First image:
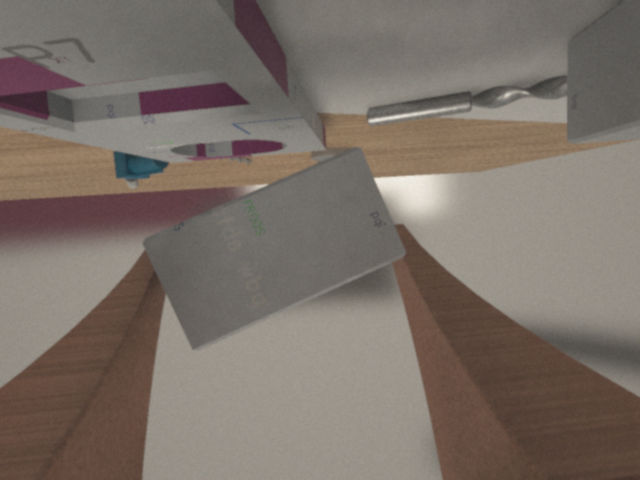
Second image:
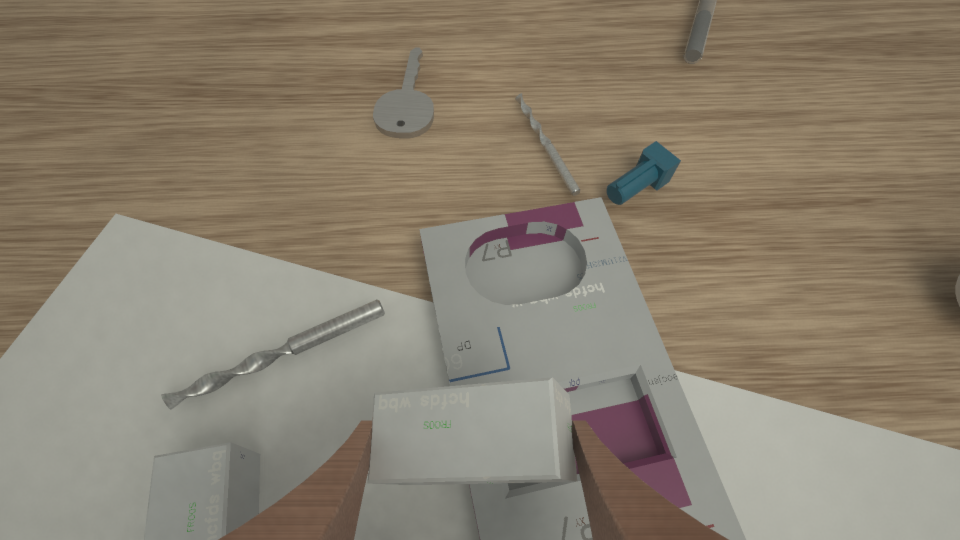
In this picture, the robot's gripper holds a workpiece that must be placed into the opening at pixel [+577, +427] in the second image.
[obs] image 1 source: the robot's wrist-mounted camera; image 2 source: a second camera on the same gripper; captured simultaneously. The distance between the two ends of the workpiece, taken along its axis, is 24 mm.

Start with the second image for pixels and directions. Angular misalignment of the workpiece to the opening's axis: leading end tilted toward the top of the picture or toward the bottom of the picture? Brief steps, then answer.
Leading end at (489, 441)
20 mm back along its center line: (462, 432)
If it were straight, that would be at (492, 426)
The difference has a component of 5.9 px toward the bottom of the picture
At about 4.46 px/mm, that's 5.9 / 4.46 = 1.3 mm
Its back end leans asin(1.3 / 20) = 4° that way, so its leading end points toward the top of the picture
So: Up
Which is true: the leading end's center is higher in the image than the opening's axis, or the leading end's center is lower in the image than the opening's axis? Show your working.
Leading end at (489, 441), opening at (577, 427)
Gap along the axis ≈ 22.0 mm
Pushed straight in, it lands at (486, 453)
Its miss has a component of 26.6 px toward the bottom of the picture
Scale that way ≈ 3.36 px/mm
Offset = 26.6 / 3.36 = 7.9 mm
So: Lower
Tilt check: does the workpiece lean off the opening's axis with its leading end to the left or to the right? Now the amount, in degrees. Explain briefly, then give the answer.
Leading end at (489, 441)
20 mm back along its center line: (462, 432)
If it were straight, that would be at (492, 426)
The difference has a component of 29.7 px to the left
At about 4.32 px/mm, that's 29.7 / 4.32 = 6.9 mm
Its back end leans asin(6.9 / 20) = 20° that way, so its leading end points to the right
So: Right, 20 degrees
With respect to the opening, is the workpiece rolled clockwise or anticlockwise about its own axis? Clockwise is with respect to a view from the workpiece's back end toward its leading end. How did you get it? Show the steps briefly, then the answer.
Across its leading end, its midline runs from (488, 404) to (490, 480)
Matched to the opening, that would run from (481, 405) to (497, 479)
So it's rolled about 12° clockwise
So: Clockwise
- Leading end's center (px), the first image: (257, 196)
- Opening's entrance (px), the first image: (127, 108)
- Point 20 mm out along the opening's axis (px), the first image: (137, 196)
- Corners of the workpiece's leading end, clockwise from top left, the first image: (146, 237), (355, 146), (342, 165), (179, 236)
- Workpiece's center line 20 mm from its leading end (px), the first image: (295, 279)
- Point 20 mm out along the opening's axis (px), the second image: (590, 412)
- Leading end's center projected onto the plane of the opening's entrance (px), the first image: (249, 92)
